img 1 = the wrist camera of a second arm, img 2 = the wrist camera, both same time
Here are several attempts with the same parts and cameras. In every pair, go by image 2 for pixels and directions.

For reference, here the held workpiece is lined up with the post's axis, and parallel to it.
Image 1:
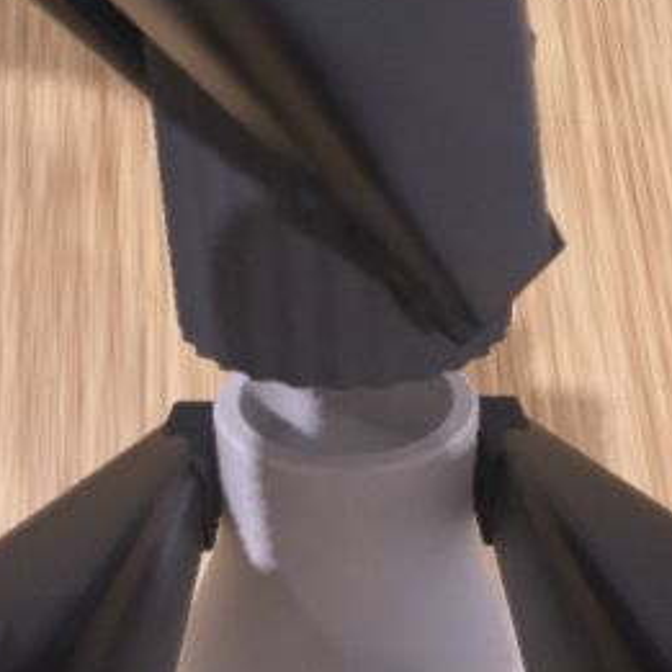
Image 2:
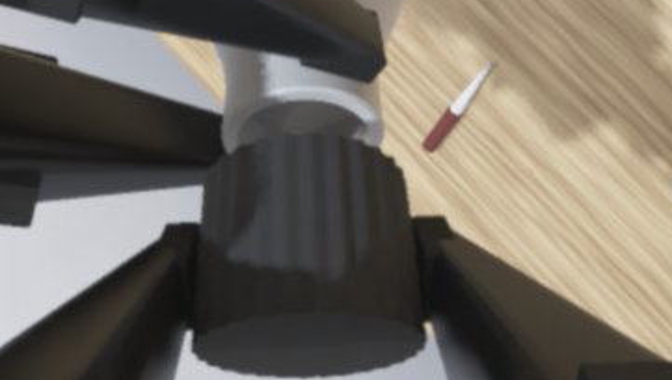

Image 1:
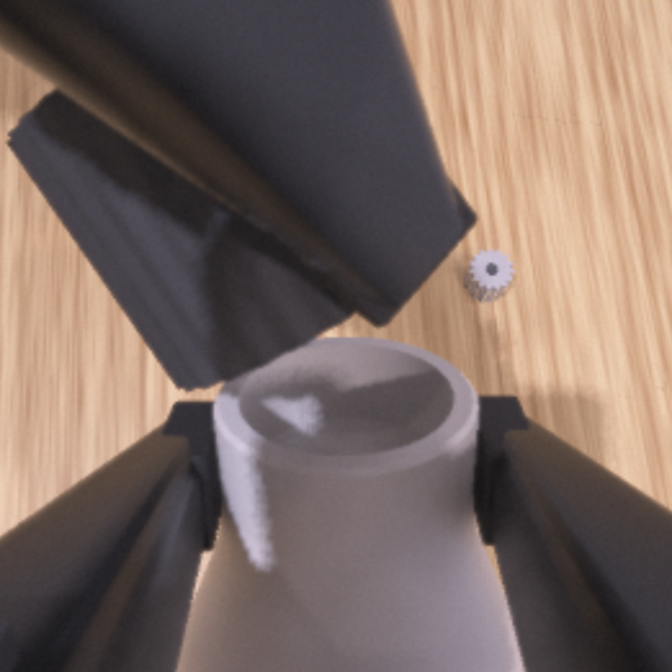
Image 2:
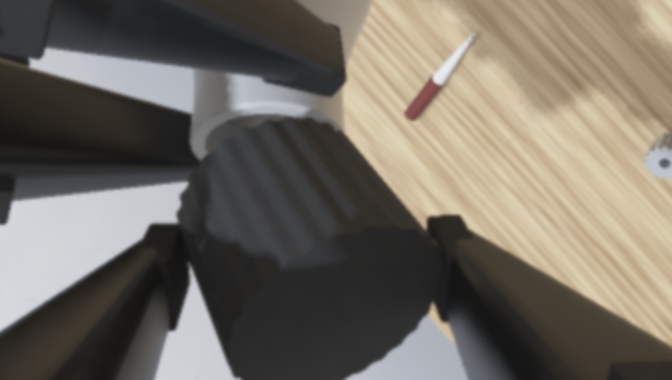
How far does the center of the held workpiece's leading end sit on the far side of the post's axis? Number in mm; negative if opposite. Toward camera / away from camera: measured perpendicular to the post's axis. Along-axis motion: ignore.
-3

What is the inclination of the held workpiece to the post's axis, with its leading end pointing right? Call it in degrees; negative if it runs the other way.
-20.8
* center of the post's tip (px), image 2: (269, 148)

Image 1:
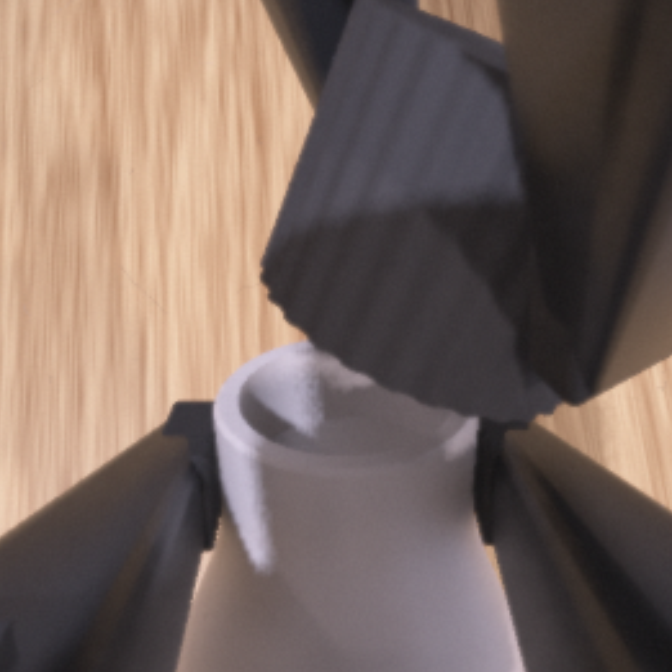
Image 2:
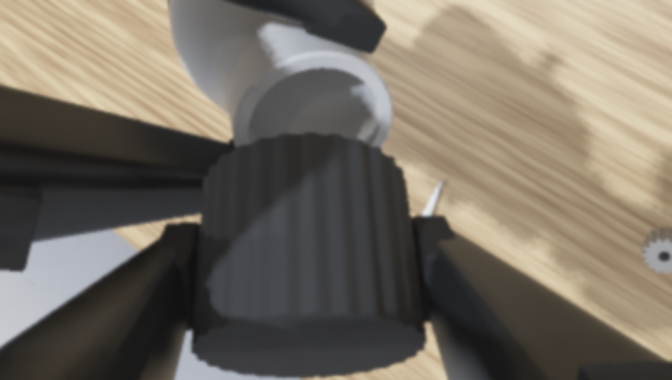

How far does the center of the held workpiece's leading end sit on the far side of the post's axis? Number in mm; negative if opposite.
5

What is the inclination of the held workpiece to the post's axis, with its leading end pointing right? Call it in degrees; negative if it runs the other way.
14.3
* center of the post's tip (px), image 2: (315, 128)

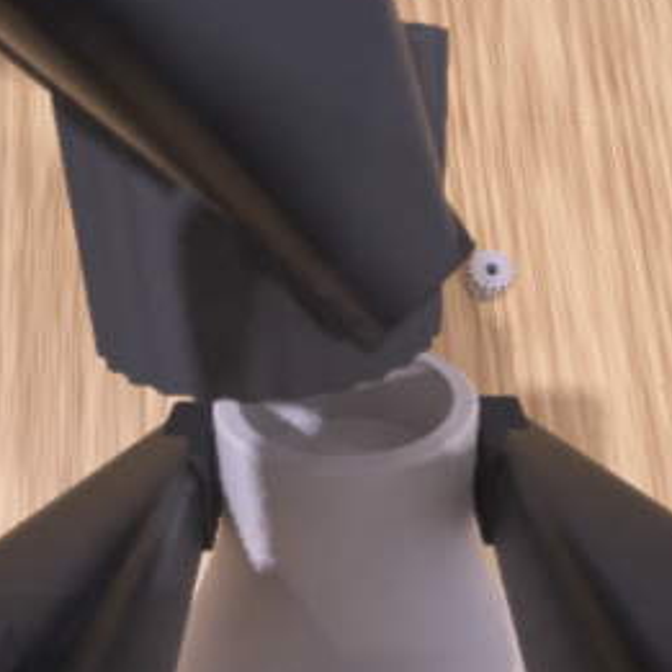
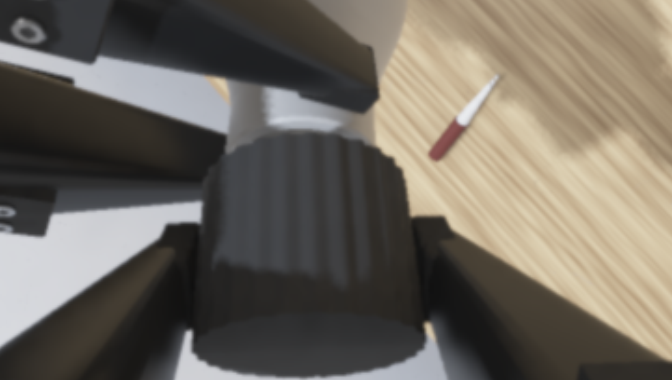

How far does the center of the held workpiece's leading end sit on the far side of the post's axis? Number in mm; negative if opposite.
-8

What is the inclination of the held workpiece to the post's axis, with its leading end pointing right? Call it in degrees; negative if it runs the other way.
-1.8
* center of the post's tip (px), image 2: (301, 165)
